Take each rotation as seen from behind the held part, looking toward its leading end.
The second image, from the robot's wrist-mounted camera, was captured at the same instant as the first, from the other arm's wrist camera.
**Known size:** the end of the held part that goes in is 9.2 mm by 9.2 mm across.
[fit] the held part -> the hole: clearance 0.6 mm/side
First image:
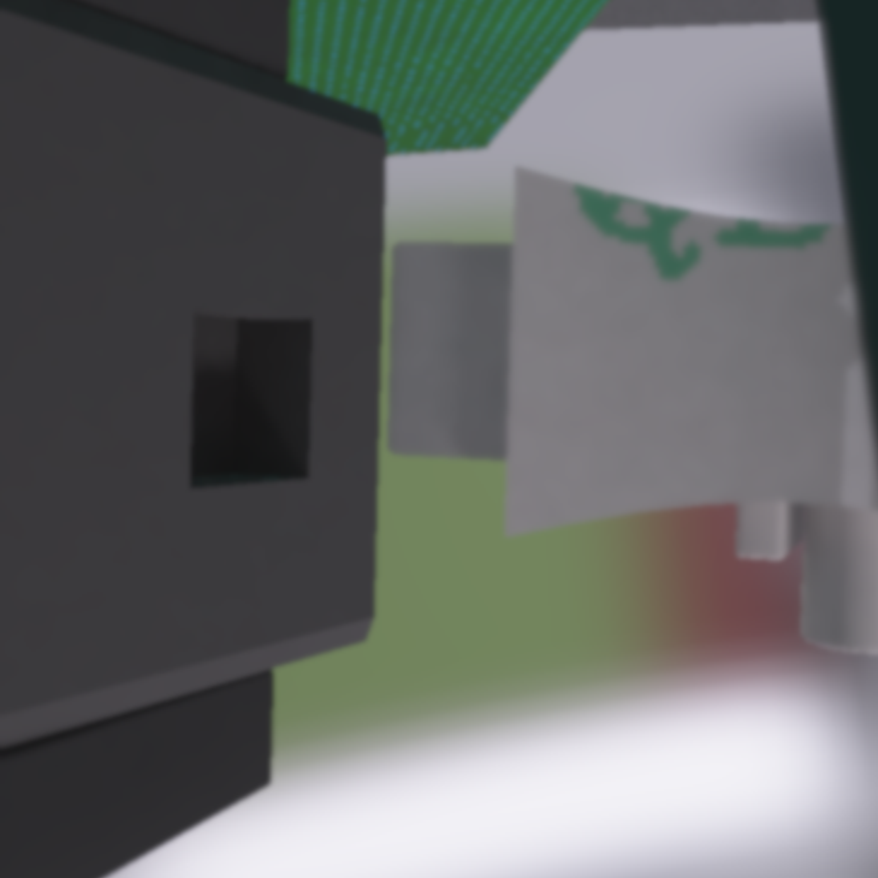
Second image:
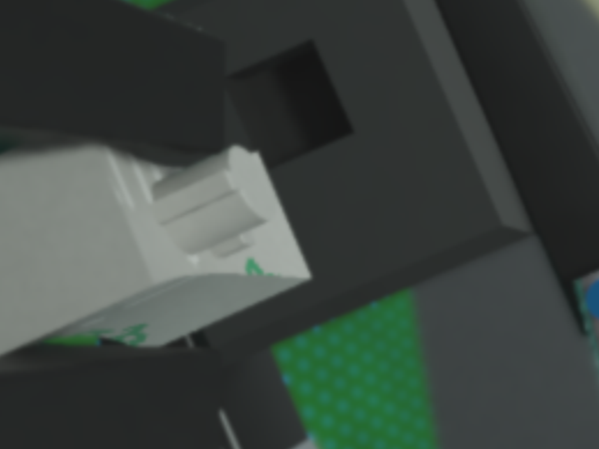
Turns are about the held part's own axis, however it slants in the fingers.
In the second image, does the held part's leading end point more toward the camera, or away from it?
Away

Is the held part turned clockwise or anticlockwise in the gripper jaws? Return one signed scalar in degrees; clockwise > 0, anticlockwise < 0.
-24
